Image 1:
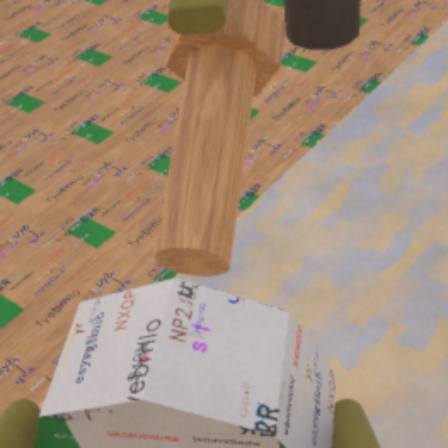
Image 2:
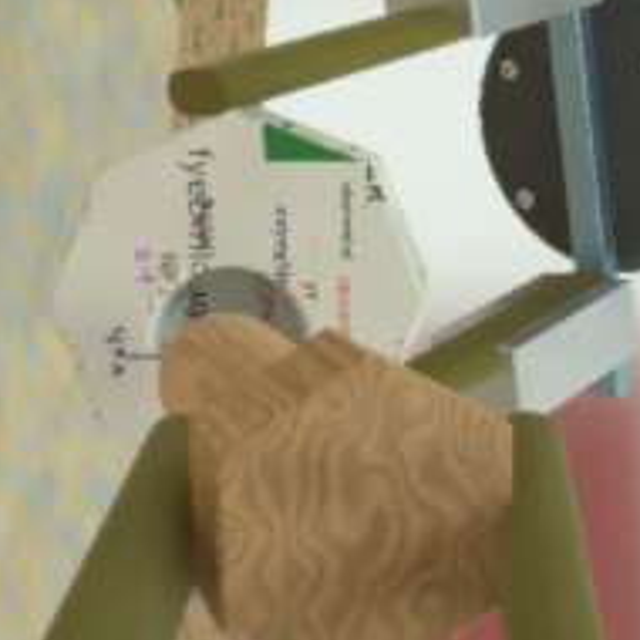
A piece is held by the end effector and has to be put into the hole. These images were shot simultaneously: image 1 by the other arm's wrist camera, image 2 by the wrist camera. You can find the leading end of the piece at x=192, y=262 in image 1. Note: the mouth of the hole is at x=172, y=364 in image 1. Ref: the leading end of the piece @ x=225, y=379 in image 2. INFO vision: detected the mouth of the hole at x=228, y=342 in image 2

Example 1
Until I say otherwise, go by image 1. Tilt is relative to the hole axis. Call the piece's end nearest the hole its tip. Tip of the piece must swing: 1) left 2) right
1
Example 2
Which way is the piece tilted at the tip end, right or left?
Right
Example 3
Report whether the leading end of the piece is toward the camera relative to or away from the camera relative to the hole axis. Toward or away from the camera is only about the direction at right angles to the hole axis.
toward
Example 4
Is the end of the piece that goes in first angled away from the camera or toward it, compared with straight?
away
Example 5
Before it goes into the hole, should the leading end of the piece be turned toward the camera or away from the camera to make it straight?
toward
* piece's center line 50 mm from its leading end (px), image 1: x=216, y=104
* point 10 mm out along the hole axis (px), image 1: x=180, y=331
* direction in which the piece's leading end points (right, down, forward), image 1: [-0.12, 0.93, -0.35]
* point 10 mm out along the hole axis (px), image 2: x=219, y=353
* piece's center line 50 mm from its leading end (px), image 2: x=301, y=456
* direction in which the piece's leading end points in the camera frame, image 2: [-0.30, -0.04, 0.95]
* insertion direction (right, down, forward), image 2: [0.03, -0.07, 1.00]
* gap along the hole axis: 30.0 mm
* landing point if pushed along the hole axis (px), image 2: x=251, y=341
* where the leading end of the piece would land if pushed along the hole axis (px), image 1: x=169, y=355
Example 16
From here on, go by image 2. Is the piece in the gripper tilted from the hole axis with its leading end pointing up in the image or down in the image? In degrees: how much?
down, 1°
